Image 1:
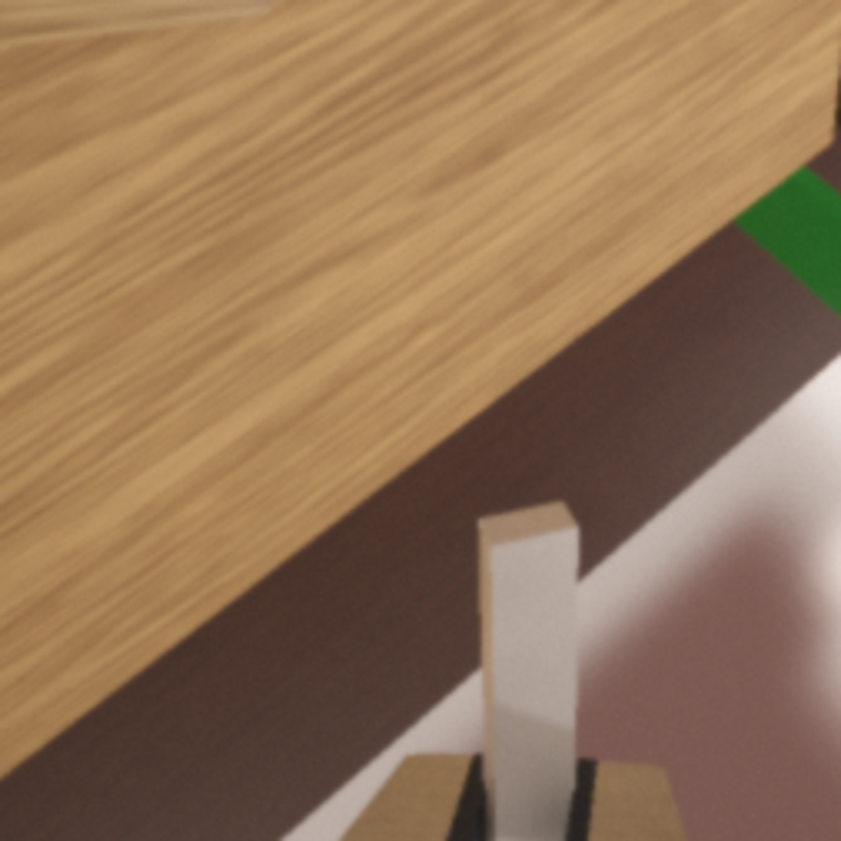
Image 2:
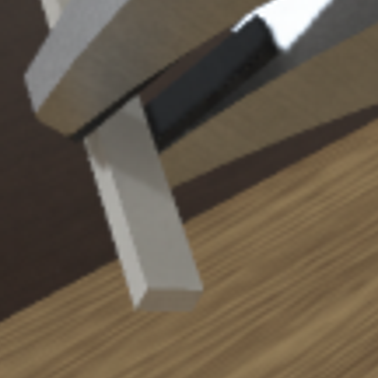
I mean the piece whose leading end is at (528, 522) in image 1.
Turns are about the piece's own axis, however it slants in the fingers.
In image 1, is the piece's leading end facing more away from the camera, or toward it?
Toward
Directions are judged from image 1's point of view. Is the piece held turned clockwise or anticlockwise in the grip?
Anticlockwise
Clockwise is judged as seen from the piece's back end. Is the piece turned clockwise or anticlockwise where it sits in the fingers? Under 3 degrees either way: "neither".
Clockwise
